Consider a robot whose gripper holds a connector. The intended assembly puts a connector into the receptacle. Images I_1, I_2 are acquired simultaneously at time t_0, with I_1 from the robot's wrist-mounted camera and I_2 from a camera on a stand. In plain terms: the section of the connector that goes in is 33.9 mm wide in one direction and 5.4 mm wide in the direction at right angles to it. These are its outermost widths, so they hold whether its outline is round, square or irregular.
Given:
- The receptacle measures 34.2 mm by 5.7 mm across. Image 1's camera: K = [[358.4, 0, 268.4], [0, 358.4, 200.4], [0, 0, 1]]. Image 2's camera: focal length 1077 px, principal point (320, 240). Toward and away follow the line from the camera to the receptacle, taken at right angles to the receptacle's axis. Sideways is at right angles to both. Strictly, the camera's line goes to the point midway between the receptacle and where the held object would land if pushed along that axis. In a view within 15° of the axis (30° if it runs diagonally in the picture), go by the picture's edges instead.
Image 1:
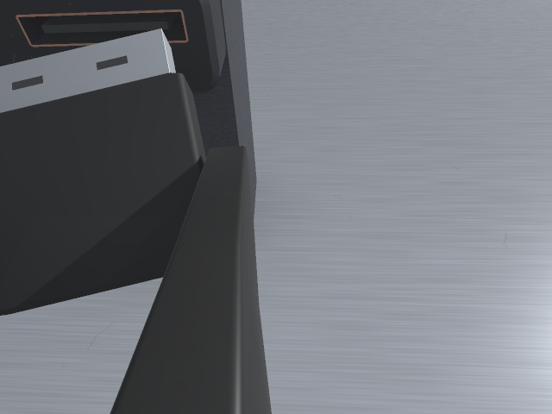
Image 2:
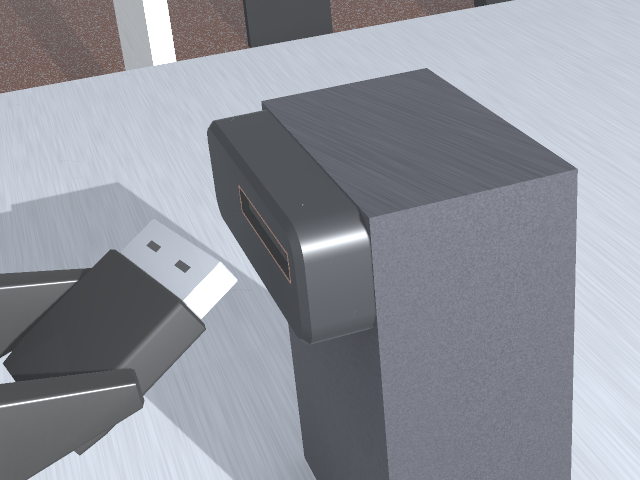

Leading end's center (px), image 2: (193, 247)

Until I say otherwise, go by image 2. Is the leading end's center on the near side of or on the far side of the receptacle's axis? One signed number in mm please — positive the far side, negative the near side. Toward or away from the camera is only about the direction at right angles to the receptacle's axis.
0.1
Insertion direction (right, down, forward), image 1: [0.03, -0.72, 0.69]
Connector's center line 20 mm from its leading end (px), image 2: (121, 321)
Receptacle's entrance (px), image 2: (263, 231)
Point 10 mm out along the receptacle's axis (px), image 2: (214, 242)

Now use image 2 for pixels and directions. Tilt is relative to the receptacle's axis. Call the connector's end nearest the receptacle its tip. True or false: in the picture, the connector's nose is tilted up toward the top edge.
True
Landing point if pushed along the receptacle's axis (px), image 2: (263, 231)
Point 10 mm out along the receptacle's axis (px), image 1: (85, 49)
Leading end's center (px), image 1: (76, 59)
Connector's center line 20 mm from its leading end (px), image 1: (87, 159)
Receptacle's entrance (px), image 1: (103, 28)

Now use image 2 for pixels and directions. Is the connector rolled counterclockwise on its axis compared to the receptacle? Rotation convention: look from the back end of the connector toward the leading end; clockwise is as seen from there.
Yes
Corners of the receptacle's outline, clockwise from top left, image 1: (17, 17), (180, 11), (186, 40), (31, 44)
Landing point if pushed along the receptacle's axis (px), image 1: (103, 28)
